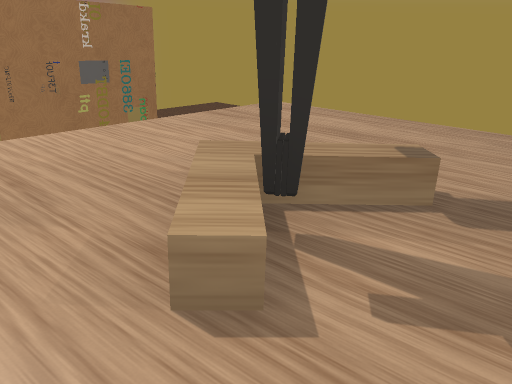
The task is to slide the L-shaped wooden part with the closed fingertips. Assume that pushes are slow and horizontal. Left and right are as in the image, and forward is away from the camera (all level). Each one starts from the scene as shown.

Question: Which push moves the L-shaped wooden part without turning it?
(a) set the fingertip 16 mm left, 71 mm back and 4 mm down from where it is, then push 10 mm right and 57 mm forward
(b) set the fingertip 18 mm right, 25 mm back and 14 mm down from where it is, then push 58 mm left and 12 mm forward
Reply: (a)

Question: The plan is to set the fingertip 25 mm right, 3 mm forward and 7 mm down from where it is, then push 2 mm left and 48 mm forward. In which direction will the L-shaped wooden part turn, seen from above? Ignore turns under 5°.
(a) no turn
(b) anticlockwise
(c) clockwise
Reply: b

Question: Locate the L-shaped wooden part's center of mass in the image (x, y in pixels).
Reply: (280, 187)
